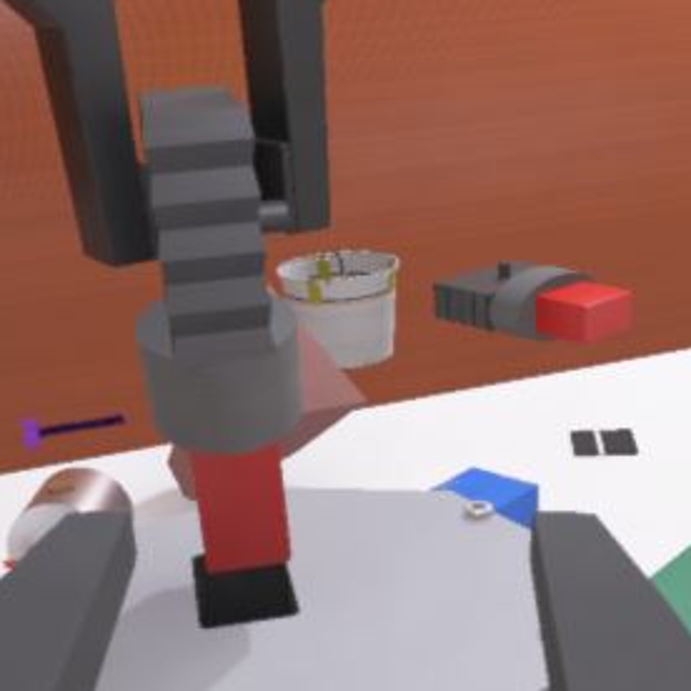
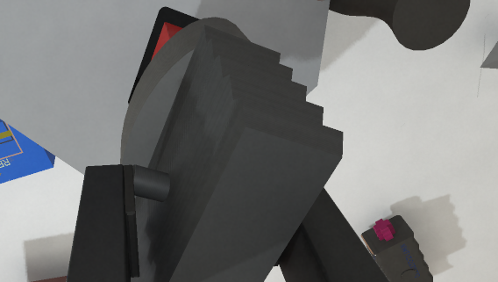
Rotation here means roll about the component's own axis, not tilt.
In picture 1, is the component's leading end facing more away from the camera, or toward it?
Away
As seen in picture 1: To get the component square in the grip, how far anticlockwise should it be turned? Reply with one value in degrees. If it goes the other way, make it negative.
21.1
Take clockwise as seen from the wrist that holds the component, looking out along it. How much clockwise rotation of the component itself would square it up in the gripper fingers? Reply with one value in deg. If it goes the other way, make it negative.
-21.1
